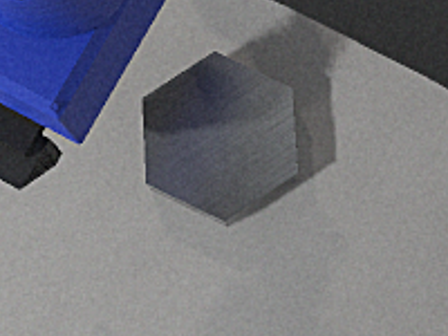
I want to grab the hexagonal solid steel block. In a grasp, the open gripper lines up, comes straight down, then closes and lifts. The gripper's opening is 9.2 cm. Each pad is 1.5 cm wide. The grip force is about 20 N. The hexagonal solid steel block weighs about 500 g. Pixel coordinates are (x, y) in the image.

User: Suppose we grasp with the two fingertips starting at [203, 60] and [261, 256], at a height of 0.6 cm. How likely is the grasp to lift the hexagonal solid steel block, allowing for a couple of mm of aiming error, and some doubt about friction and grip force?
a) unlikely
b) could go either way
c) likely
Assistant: b
